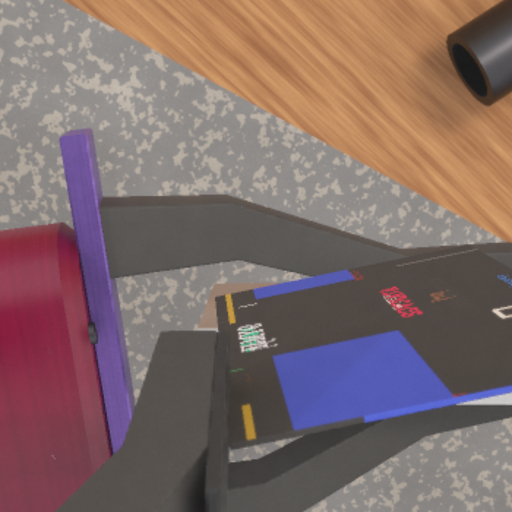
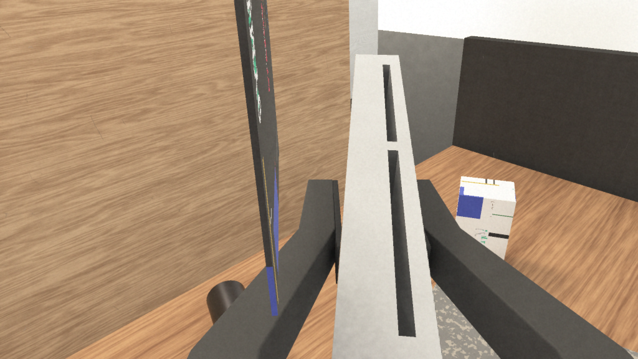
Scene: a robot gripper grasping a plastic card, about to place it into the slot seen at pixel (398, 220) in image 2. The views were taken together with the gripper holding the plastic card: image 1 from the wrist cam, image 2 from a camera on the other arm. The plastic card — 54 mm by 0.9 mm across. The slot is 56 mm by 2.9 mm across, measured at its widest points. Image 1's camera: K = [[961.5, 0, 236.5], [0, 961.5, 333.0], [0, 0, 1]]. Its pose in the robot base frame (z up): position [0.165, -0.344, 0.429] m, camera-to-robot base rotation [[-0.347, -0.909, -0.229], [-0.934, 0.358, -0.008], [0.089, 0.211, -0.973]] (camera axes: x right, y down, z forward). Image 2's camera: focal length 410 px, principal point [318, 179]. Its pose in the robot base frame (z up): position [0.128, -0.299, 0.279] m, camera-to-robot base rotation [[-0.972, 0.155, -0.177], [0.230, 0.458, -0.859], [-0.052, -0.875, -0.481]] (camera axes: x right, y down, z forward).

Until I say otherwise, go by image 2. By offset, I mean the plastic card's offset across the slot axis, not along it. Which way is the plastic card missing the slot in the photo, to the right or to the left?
It's missing it to the left.
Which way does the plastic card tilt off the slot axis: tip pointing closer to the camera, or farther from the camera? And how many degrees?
6° closer
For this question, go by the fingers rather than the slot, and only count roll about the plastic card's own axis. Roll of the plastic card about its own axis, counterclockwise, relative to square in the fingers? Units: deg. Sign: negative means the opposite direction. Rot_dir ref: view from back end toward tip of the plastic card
10
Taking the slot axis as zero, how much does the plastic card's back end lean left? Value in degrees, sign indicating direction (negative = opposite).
1
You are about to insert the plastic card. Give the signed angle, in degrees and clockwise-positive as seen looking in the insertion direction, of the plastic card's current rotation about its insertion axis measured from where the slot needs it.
-10°
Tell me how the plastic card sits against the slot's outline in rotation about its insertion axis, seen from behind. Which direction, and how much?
Counterclockwise, 10 degrees
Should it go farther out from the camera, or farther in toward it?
Farther out from the camera, 4.0 mm.
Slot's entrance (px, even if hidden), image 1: [362, 381]
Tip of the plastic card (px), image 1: [341, 272]
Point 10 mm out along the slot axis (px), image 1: [366, 396]
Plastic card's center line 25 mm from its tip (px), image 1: [362, 297]
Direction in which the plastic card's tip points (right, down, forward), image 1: [-0.04, -0.25, 0.97]
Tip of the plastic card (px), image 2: [276, 211]
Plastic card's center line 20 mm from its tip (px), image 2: [268, 122]
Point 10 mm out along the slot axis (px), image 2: [403, 184]
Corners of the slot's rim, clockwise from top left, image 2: [387, 149], [398, 150], [416, 337], [398, 335]
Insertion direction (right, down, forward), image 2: [0.02, 0.79, 0.61]
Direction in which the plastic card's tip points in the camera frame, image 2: [0.02, 0.85, 0.53]
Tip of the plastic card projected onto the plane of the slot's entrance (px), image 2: [278, 230]
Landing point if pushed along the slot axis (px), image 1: [340, 267]
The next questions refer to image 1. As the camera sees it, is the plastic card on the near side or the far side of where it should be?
the near side
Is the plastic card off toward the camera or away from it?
toward
